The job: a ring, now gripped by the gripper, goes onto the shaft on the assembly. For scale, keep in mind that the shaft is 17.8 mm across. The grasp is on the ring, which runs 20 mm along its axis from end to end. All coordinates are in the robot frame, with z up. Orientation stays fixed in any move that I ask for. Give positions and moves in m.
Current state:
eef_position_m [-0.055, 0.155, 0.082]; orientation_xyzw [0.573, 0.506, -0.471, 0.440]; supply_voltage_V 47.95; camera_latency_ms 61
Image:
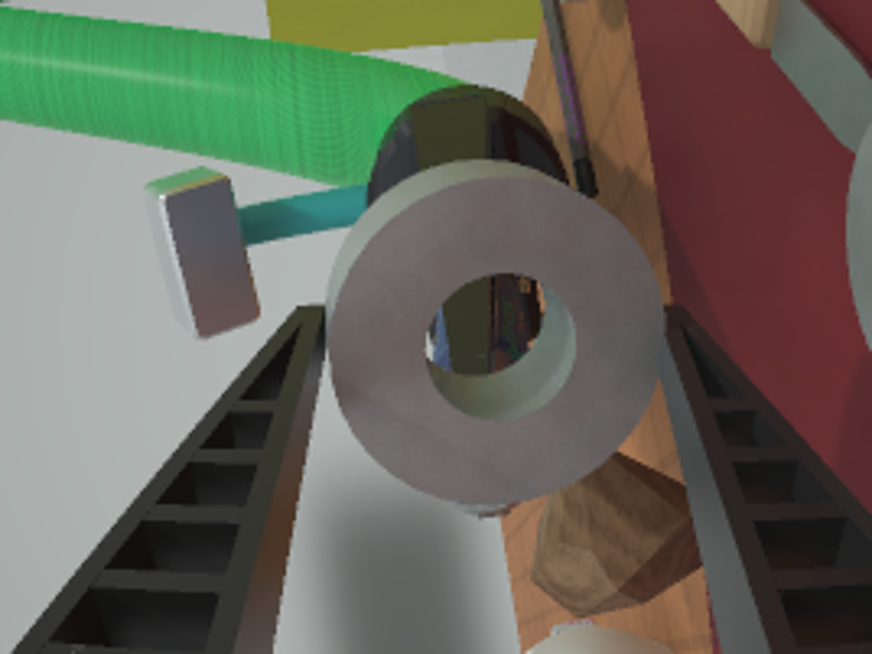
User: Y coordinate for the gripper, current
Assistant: 0.155 m
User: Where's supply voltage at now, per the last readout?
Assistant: 47.95 V
